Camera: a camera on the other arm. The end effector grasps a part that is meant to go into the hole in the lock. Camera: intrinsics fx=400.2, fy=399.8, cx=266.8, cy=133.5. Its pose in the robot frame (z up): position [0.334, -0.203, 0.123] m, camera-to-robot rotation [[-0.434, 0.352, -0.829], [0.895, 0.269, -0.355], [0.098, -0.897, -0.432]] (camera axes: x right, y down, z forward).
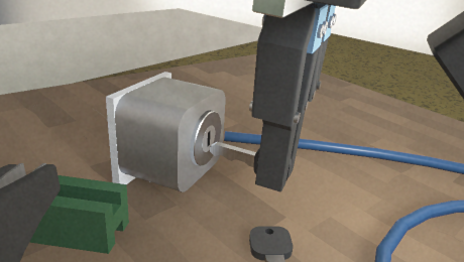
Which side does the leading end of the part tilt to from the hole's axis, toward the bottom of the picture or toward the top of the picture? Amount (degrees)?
1° up
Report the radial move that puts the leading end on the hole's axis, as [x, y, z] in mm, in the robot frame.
[-0.1, 0.0, 4.8]
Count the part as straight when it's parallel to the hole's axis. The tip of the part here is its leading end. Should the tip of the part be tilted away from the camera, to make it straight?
Yes
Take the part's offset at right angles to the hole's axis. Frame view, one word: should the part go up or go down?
up
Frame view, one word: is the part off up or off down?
down
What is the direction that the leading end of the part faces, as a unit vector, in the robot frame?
[0.14, -0.99, 0.04]
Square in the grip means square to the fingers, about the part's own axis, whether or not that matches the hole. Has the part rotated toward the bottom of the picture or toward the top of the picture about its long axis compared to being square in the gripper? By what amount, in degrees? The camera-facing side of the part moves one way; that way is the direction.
Unclear from this view: probably between 6° up and 24° down. A closer look or another angle would help.
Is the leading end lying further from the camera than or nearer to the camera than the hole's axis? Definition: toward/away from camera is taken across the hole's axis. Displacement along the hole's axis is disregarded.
Further
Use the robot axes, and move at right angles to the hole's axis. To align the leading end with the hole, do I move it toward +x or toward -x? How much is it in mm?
0.1 mm -x
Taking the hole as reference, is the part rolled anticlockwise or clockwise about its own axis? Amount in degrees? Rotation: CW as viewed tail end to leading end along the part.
Unclear from this view: somewhere between 7° anticlockwise and 37° anticlockwise. A closer look or another angle would help.
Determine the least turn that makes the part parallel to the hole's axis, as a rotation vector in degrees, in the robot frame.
[2, 0, -3]
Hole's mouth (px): [208, 138]
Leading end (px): [210, 147]
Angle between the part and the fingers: 90°
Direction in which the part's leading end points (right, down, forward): [-0.94, -0.25, 0.21]
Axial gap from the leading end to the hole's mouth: 1.4 mm
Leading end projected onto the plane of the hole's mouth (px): [208, 147]
